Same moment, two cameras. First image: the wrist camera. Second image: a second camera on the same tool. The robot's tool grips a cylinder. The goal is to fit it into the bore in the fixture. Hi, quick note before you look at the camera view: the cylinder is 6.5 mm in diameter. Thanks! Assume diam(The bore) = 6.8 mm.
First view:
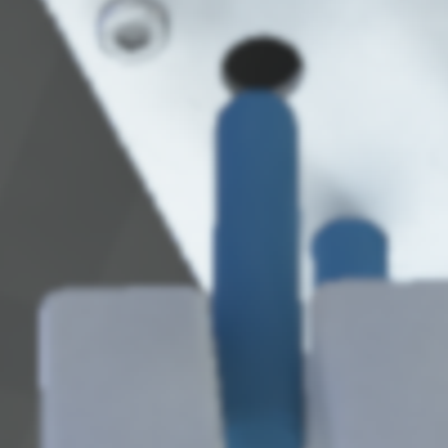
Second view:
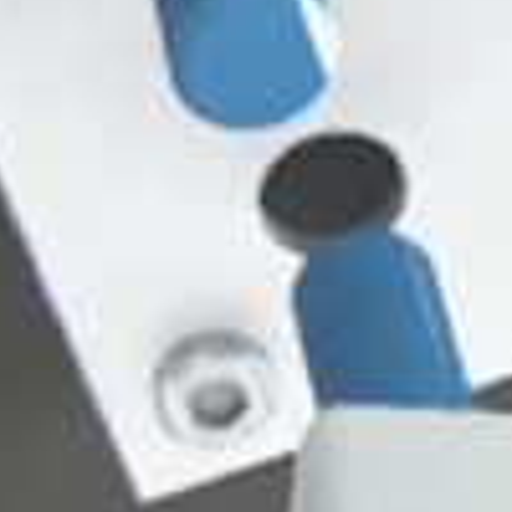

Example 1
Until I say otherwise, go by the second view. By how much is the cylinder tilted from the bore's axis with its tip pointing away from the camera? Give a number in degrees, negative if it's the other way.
0

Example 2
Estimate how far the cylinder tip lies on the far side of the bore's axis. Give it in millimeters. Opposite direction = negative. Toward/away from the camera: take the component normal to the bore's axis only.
+0.5

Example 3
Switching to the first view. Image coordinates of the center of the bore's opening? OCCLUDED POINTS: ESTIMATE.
(262,70)

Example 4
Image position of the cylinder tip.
(256,121)

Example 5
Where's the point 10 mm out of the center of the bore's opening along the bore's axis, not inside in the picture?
(262,147)

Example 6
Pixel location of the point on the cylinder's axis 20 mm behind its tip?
(256,289)

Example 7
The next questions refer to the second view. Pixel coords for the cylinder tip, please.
(361,283)

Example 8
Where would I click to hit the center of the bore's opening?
(332,195)

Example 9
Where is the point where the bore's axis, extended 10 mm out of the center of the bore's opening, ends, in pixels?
(367,326)

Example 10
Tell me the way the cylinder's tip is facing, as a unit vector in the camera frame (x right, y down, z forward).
[-0.07, -0.67, 0.74]

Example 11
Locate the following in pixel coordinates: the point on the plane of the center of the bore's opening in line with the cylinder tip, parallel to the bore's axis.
(340,204)

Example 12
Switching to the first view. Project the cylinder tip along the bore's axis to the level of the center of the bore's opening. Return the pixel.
(256,74)
